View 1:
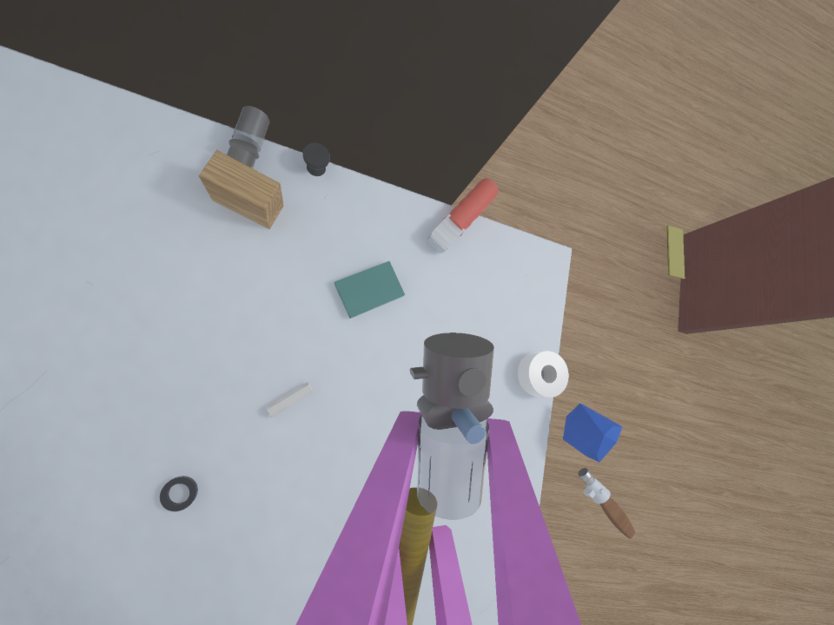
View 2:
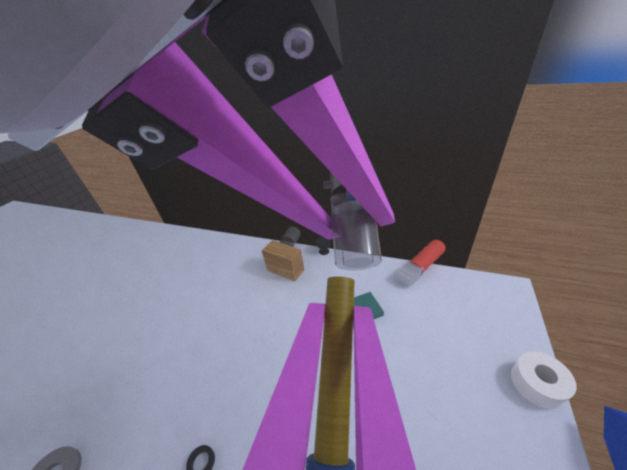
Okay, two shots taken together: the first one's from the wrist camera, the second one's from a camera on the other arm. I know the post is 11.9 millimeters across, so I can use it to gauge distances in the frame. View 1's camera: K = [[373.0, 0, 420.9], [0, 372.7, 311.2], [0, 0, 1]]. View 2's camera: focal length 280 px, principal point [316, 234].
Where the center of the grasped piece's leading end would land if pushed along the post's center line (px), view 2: [357, 277]
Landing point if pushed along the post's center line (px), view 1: [445, 511]
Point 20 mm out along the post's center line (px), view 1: [429, 446]
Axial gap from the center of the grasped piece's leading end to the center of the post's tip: 6.5 mm
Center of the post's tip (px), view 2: [340, 280]
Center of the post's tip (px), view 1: [418, 500]
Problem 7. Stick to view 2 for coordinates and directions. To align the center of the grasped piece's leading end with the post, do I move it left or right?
Left
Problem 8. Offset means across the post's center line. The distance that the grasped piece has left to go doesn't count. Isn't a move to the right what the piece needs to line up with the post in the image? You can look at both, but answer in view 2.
No
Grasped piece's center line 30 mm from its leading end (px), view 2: [351, 203]
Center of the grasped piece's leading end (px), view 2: [358, 263]
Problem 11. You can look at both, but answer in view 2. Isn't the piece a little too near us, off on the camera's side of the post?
Yes
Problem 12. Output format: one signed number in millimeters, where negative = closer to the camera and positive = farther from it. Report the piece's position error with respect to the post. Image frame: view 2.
-5.4
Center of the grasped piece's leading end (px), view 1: [449, 494]
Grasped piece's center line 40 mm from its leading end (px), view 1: [456, 374]
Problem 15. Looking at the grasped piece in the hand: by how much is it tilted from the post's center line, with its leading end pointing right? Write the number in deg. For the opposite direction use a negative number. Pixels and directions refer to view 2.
+7
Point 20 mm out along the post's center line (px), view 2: [343, 238]
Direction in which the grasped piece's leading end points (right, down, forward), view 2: [0.03, 0.90, -0.44]
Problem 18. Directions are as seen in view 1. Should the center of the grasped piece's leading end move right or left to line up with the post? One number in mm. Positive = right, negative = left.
-8.7
